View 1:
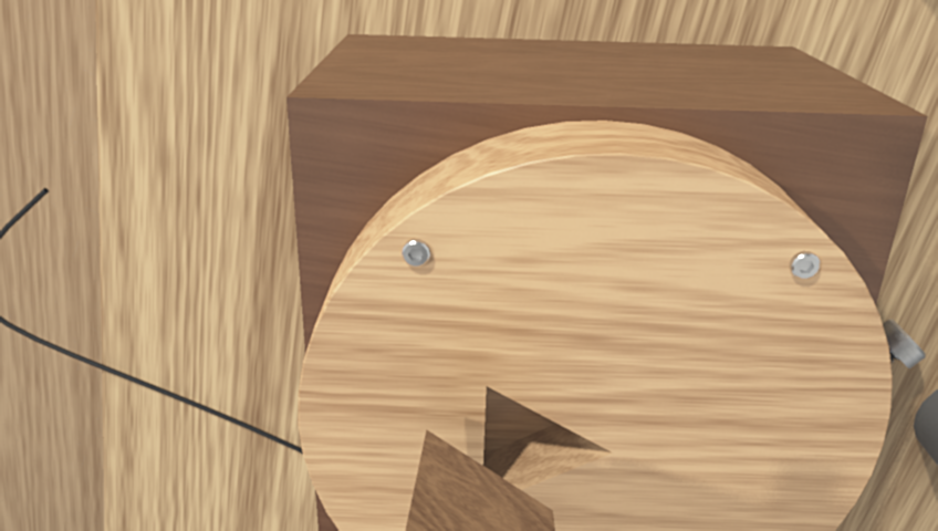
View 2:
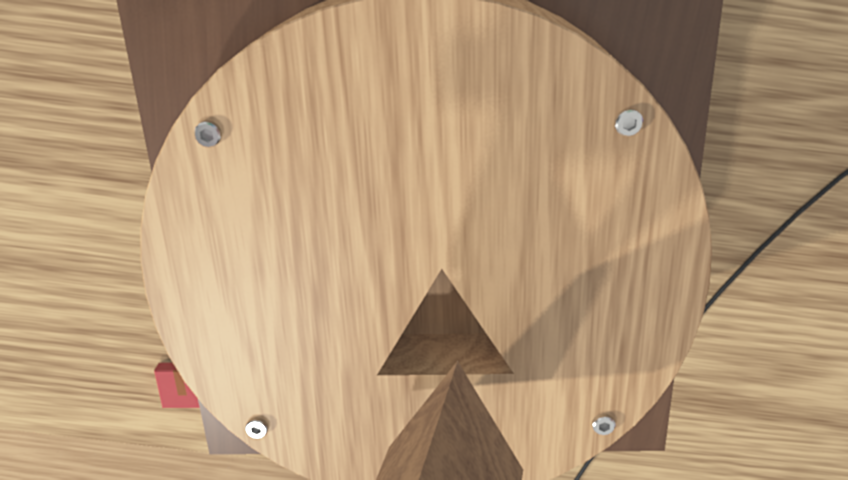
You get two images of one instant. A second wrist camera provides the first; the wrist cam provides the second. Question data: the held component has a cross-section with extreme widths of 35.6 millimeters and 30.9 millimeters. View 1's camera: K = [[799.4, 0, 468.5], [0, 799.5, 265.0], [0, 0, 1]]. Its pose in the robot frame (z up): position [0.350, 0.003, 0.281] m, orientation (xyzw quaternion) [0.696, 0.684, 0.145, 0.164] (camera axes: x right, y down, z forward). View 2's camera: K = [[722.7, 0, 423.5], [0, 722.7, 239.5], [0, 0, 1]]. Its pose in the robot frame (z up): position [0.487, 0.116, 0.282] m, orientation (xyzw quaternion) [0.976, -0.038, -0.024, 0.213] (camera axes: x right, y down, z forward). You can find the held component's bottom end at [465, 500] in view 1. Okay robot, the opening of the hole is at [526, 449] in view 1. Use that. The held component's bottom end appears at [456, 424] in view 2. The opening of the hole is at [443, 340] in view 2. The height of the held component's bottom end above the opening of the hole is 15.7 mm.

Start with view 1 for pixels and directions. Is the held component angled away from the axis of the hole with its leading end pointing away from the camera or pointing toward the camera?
Away
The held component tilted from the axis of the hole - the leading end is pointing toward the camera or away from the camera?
Away
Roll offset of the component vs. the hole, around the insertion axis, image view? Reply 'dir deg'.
cw 2
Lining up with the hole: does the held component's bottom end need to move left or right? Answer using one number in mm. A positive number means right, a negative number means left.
15.1
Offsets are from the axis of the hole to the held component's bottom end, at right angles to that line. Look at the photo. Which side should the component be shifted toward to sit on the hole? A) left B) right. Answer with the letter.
B
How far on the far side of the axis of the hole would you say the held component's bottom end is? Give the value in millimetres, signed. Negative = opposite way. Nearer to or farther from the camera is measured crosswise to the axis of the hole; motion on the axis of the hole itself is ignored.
2.2
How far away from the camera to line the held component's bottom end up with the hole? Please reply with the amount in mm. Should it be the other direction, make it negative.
-2.2
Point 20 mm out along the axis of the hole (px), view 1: [530, 505]
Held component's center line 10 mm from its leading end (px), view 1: [463, 523]
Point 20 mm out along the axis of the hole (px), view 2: [443, 386]
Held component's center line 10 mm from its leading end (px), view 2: [448, 451]
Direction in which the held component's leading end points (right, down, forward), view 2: [0.23, -0.43, 0.87]
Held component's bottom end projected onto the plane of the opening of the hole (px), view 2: [456, 387]
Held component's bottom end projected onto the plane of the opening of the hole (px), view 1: [467, 457]
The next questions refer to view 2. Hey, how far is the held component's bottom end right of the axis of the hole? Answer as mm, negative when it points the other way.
3.3
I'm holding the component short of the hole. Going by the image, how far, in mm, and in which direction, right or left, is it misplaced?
3.3 mm, right
